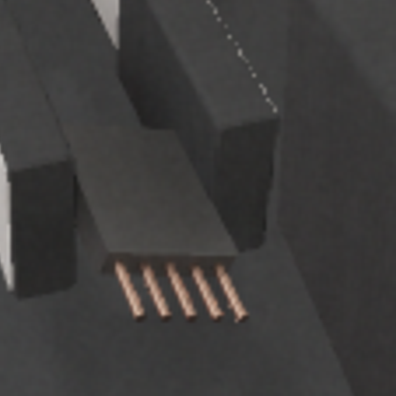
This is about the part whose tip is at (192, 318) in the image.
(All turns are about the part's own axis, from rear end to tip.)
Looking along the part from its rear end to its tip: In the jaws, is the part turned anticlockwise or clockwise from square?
anticlockwise
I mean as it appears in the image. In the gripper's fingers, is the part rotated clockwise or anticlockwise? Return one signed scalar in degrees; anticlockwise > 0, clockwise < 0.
-19
